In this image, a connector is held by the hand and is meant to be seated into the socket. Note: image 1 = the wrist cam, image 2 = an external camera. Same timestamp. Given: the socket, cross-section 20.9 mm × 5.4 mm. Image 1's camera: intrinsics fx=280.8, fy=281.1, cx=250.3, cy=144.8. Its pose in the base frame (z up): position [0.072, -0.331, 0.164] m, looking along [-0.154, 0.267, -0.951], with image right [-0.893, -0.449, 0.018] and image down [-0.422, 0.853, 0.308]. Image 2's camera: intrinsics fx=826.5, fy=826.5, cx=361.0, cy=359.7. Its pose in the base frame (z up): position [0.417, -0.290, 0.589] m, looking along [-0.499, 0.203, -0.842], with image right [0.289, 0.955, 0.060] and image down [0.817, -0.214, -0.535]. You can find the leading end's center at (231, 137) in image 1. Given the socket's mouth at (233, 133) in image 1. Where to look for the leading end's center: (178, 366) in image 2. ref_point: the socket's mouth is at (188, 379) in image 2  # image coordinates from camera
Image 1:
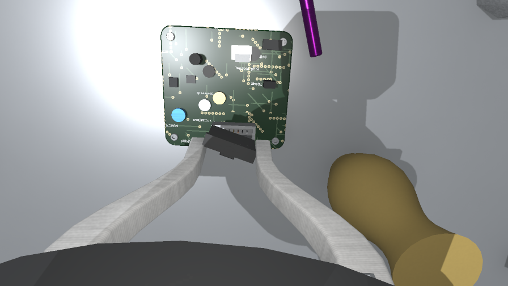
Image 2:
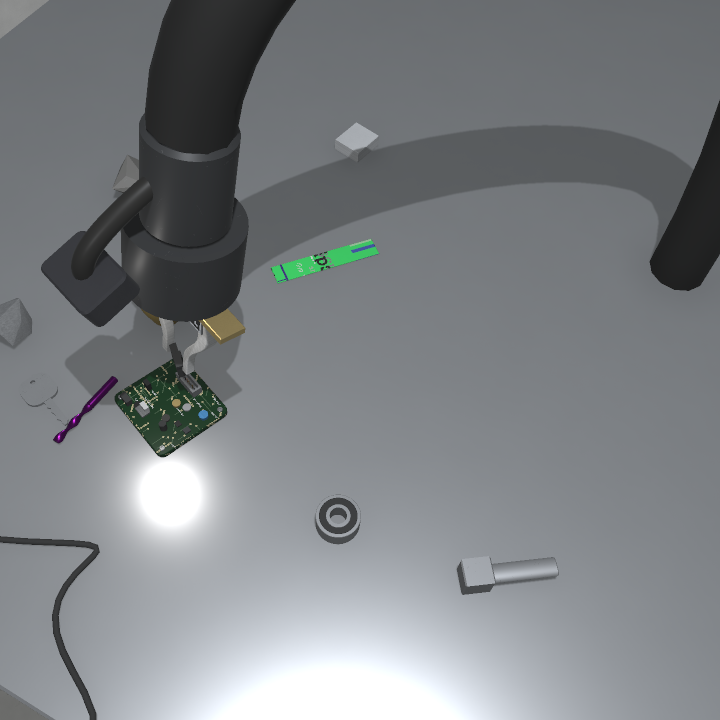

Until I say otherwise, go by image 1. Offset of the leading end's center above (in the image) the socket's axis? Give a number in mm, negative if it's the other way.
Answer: 5.1

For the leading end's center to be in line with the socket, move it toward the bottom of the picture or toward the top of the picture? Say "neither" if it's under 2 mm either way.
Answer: Down

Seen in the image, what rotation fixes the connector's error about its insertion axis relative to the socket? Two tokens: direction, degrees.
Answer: anticlockwise 19

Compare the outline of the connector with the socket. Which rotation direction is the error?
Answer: Clockwise

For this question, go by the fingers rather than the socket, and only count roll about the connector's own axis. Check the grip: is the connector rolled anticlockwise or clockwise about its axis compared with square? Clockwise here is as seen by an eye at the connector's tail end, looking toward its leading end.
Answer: Clockwise
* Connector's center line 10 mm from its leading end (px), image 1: (230, 143)
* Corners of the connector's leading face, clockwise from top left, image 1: (212, 124), (254, 139), (250, 149), (208, 134)
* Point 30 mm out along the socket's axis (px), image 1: (230, 151)
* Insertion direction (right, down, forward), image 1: [-0.02, -0.31, 0.95]
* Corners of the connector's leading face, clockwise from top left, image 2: (172, 356), (178, 355), (185, 376), (179, 378)
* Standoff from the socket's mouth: 25.3 mm
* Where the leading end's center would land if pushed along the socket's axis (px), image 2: (182, 383)
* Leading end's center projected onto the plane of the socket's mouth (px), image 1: (233, 124)
